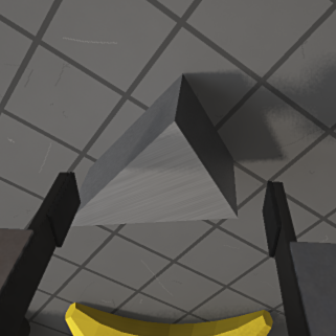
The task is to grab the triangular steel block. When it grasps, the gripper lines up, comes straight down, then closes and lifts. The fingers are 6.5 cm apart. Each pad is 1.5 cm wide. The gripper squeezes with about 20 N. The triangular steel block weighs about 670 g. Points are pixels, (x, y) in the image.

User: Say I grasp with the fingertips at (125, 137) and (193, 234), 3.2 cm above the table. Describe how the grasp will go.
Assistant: It's held firmly, and lifts cleanly.
